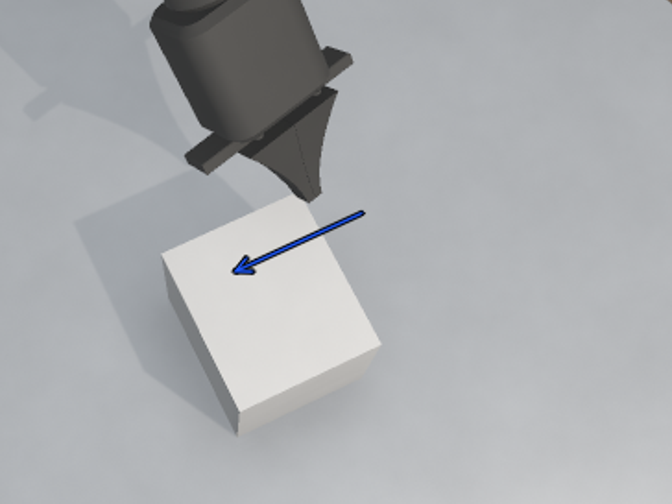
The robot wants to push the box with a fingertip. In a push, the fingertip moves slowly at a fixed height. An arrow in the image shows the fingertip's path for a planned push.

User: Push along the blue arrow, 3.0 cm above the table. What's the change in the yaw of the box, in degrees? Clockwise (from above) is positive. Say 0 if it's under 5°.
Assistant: -44
